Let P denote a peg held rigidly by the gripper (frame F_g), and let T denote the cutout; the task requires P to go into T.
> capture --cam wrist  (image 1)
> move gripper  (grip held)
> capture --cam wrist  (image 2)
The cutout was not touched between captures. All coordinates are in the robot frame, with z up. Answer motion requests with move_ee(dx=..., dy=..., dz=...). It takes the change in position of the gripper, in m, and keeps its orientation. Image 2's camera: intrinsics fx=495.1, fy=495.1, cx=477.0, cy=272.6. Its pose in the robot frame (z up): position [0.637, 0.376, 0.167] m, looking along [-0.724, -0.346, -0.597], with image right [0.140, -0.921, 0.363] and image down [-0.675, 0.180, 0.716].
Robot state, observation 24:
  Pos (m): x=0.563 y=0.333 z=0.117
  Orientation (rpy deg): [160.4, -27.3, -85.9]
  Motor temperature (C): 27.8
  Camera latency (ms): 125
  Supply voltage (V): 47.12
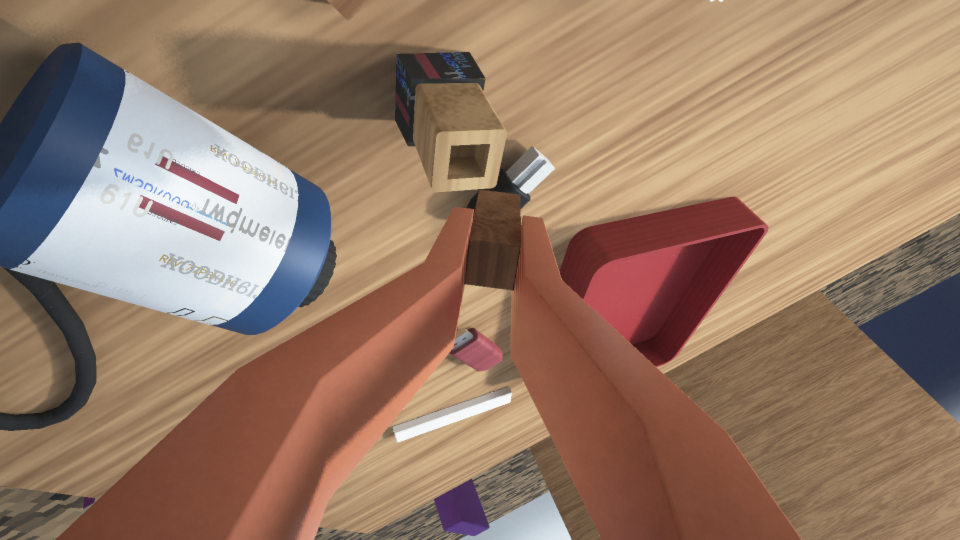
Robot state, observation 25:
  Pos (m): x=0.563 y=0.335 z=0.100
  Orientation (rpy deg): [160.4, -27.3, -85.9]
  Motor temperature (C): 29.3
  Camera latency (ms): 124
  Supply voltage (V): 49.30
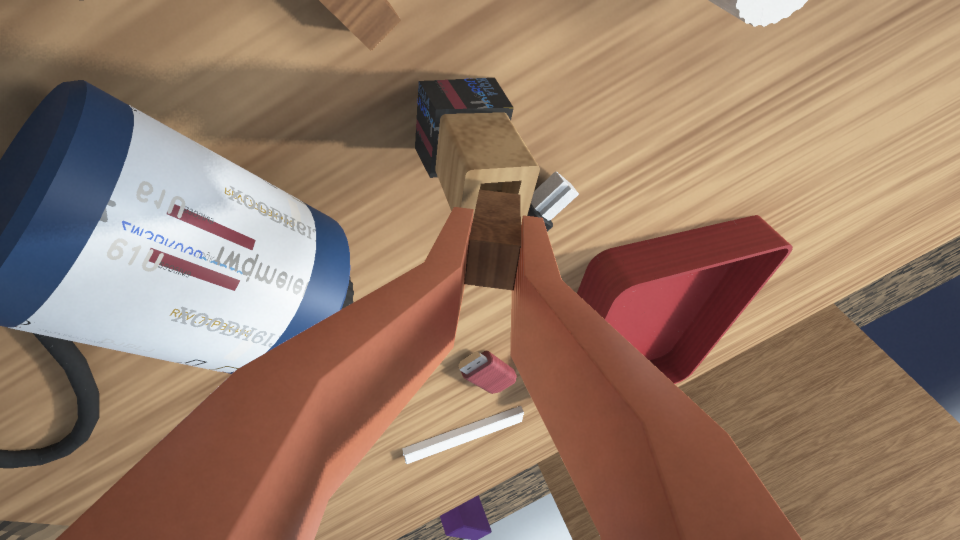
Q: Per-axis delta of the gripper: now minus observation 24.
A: x=0.000 y=0.002 z=-0.017
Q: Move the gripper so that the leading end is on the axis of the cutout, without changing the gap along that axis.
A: move_ee(dx=0.000, dy=-0.002, dz=0.000)
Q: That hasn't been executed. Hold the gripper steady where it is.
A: move_ee(dx=0.000, dy=0.000, dz=0.000)
